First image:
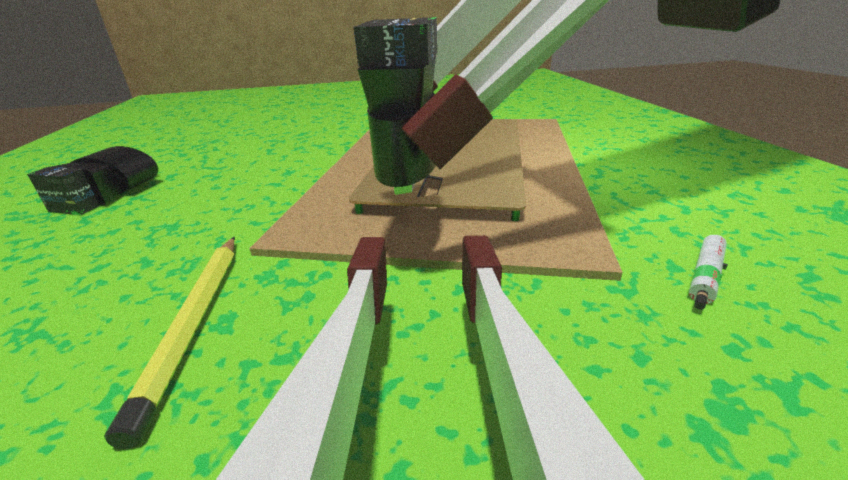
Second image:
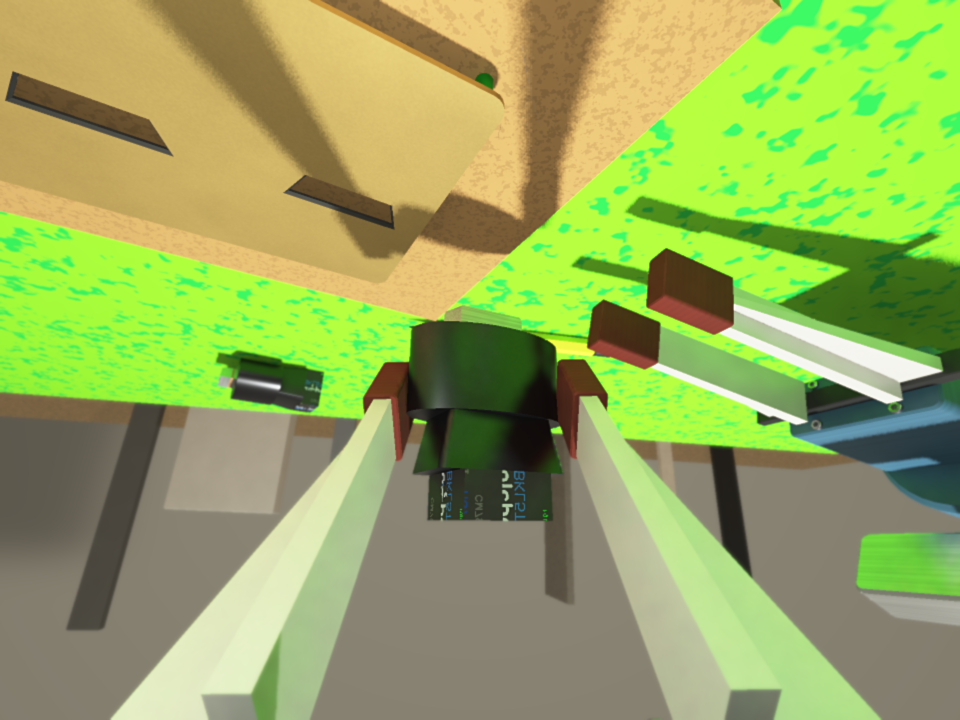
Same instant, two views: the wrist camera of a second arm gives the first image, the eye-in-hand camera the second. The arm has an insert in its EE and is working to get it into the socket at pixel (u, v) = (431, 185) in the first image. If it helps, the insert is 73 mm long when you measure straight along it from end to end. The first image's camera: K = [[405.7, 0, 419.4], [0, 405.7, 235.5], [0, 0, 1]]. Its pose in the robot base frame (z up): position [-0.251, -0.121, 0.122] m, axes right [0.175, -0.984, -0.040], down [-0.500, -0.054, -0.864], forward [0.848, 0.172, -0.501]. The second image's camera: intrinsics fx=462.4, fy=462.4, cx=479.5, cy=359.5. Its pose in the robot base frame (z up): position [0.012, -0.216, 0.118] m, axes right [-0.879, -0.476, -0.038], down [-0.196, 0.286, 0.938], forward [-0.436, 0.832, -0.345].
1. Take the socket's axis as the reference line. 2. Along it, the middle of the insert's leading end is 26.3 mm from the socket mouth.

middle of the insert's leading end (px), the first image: [408, 181]
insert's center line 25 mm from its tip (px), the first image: [405, 133]
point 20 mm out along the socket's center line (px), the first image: [430, 156]
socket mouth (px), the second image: [345, 202]
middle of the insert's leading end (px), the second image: [487, 315]
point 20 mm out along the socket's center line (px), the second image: [337, 253]
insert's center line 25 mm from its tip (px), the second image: [487, 379]
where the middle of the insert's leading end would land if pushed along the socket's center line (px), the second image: [489, 254]
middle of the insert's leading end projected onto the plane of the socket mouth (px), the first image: [411, 226]
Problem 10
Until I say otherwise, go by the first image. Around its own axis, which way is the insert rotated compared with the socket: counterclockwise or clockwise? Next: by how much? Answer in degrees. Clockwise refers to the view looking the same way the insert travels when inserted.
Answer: 1° counterclockwise
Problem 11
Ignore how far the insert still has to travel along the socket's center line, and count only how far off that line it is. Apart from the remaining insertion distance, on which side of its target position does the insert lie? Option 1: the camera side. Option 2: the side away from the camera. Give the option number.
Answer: 1
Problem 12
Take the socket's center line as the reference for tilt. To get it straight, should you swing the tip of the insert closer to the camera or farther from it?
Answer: closer
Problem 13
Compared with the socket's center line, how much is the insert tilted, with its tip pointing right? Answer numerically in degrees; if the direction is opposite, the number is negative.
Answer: 0
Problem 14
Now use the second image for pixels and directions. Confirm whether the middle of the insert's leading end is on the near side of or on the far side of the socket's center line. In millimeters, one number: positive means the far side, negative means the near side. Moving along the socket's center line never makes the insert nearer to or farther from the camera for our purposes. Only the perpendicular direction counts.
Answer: +20.2
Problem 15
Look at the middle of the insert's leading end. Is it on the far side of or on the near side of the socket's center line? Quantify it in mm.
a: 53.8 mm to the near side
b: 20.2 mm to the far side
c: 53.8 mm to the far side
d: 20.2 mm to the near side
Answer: b
